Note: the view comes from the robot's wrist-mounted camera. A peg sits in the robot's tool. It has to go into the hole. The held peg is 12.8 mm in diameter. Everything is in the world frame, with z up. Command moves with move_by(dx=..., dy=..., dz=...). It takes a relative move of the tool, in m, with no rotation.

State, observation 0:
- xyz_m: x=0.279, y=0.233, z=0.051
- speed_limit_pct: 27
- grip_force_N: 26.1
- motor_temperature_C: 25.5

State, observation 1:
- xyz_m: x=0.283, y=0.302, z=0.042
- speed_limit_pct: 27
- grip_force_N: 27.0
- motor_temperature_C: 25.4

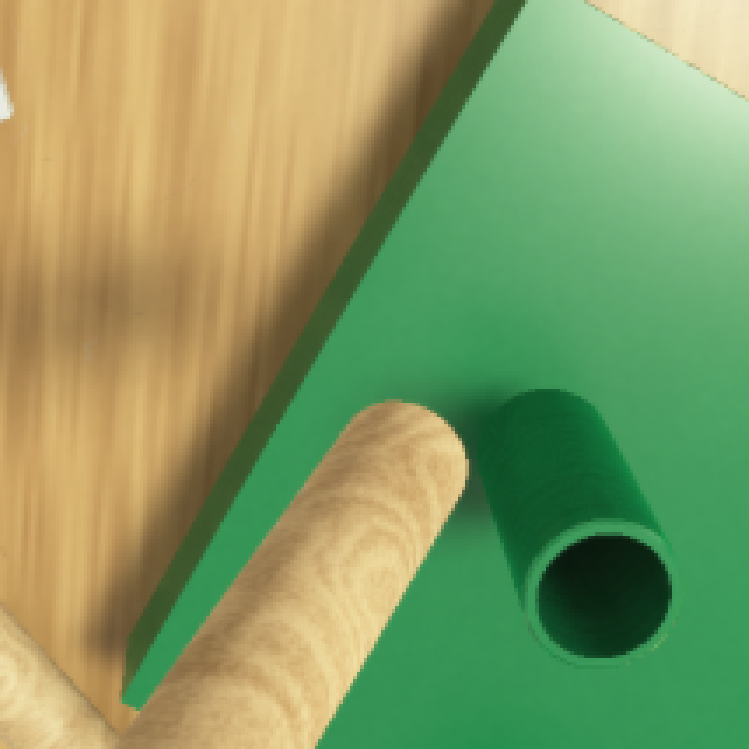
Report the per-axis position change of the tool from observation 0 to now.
x=0.004, y=0.069, z=-0.009
